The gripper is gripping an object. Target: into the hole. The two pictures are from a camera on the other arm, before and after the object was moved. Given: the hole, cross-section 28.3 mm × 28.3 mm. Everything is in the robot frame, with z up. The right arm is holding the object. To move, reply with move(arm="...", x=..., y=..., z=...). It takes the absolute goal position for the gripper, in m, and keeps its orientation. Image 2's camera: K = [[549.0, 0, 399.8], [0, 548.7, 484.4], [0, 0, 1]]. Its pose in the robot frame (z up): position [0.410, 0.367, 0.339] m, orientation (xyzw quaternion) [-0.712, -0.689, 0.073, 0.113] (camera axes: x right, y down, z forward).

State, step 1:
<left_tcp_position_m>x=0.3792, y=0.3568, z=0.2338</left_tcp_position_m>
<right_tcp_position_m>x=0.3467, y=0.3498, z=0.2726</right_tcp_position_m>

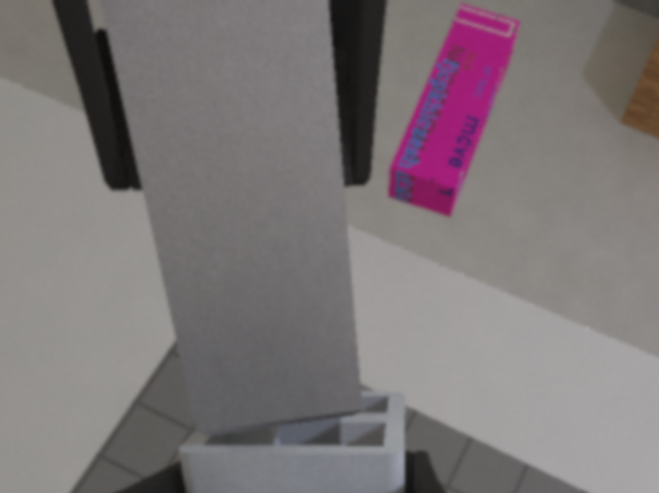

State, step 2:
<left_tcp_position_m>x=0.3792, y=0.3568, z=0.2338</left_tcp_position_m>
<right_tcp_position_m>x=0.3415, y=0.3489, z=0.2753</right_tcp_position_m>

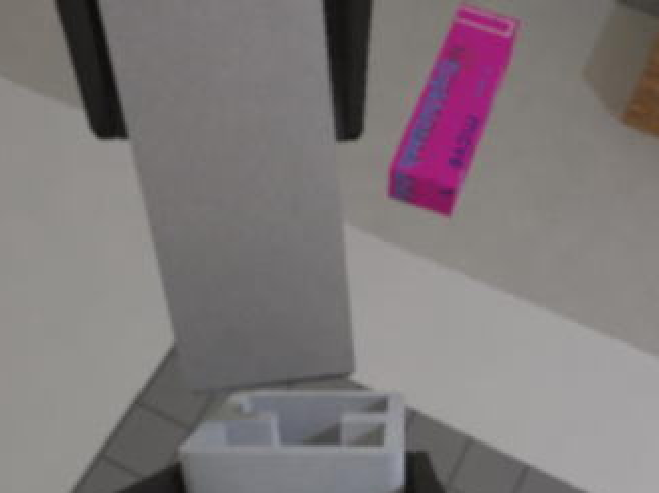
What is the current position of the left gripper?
x=0.3792, y=0.3568, z=0.2338
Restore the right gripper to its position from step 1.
move(arm="right", x=0.3467, y=0.3498, z=0.2726)
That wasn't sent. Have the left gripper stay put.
move(arm="left", x=0.3792, y=0.3568, z=0.2338)
